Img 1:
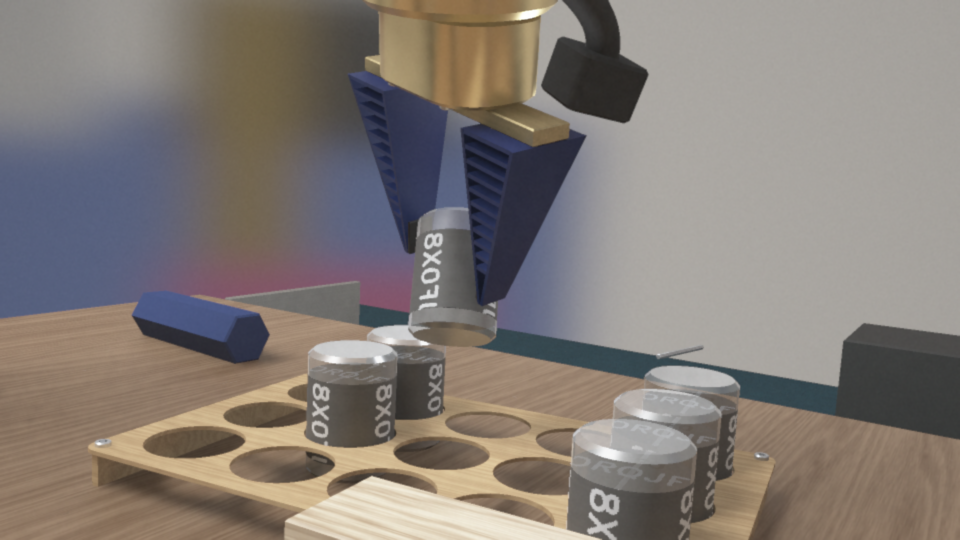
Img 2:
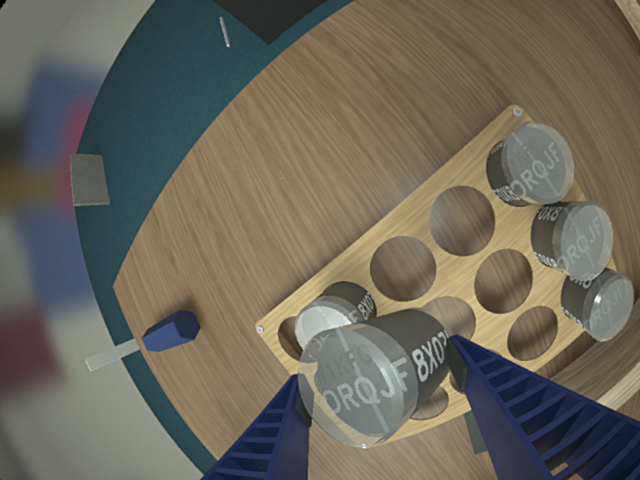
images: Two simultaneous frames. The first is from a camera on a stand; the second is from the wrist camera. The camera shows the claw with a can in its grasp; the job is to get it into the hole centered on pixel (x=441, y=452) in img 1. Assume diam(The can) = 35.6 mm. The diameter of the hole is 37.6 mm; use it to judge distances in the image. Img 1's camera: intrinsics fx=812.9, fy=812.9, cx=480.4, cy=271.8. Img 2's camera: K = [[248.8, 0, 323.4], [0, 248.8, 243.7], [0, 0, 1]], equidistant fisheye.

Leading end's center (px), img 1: x=451, y=337
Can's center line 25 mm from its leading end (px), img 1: x=456, y=278
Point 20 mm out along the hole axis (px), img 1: x=444, y=402
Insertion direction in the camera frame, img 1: [-0.05, 0.99, 0.12]
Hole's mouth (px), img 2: x=445, y=326
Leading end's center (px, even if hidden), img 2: x=416, y=348
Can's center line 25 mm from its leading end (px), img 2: x=387, y=367
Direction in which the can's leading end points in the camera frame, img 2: [0.69, 0.09, 0.72]
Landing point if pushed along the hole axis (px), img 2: x=419, y=311
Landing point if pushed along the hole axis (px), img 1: x=446, y=437

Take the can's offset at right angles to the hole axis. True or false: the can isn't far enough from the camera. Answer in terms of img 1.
False

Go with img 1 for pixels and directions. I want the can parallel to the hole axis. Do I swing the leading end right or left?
Right

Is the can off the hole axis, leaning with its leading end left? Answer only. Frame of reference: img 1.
Yes

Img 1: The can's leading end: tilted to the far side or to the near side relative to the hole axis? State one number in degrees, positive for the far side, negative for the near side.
-25
